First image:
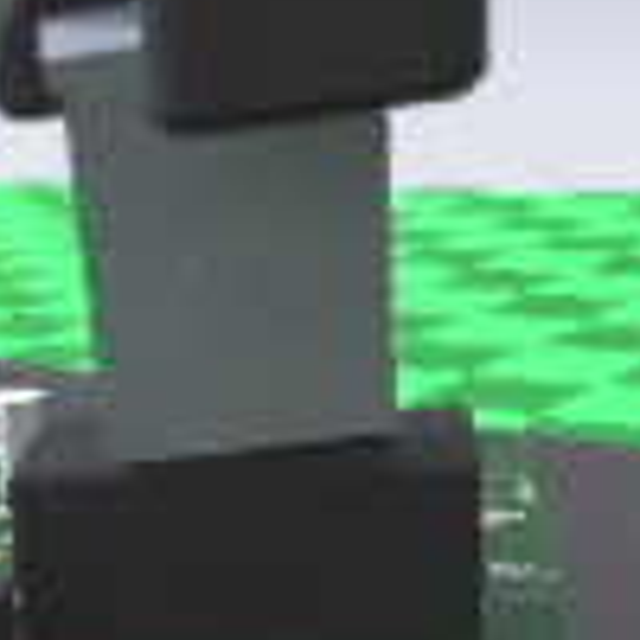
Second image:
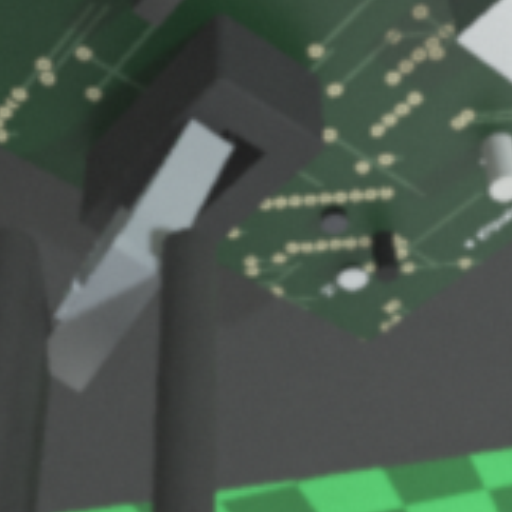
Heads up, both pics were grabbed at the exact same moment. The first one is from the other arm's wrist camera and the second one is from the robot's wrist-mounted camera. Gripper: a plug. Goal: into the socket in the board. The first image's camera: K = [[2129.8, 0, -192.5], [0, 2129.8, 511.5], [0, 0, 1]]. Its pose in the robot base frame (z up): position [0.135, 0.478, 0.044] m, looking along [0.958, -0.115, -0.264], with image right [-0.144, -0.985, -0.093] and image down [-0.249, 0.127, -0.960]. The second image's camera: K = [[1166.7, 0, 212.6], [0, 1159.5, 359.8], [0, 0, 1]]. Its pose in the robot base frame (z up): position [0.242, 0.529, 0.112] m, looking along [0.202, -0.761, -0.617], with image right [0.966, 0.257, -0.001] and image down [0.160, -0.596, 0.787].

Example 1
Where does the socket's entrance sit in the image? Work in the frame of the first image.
[243, 439]
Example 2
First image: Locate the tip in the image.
[245, 429]
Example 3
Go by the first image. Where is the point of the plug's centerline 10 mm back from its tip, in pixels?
[235, 292]
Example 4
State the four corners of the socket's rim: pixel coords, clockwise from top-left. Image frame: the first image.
[107, 432], [390, 423], [390, 446], [95, 454]
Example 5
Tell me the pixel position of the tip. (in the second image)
[175, 185]
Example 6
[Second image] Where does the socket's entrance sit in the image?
[198, 186]
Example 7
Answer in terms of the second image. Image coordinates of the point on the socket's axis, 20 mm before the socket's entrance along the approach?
[197, 311]
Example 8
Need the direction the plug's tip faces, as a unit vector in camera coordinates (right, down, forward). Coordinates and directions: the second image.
[0.26, -0.61, 0.75]
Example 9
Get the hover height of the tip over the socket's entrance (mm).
1.5
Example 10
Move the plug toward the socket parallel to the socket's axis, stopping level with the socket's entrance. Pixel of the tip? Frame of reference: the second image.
[176, 176]
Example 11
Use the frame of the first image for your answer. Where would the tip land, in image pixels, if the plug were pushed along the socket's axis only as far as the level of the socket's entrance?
[246, 451]
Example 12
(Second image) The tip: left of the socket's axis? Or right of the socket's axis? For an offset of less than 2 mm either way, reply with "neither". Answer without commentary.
Left
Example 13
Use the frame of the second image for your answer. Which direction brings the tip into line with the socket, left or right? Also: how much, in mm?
2.7 mm right
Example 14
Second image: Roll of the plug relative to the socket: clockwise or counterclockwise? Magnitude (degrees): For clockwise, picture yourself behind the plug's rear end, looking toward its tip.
9 degrees counterclockwise
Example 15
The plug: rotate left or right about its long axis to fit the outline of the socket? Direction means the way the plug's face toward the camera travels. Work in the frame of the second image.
Right
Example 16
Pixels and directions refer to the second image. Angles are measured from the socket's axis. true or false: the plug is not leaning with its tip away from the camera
false
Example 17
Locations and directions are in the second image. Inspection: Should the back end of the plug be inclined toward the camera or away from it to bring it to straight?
The back end should be inclined 12° away from the camera.
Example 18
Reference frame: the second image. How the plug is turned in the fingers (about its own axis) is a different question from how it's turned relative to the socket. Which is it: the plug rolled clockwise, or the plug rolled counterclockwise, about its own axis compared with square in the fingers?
Clockwise
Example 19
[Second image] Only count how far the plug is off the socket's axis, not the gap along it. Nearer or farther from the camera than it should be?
nearer
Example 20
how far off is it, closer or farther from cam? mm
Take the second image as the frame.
closer, 1.5 mm
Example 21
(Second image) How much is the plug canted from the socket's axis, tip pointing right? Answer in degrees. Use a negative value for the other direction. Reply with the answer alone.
+16
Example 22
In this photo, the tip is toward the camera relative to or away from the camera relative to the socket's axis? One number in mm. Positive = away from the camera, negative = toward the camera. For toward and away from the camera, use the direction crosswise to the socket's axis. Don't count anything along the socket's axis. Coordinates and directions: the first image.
-3.1
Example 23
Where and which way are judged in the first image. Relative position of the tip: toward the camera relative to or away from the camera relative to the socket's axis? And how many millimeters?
3.1 mm toward
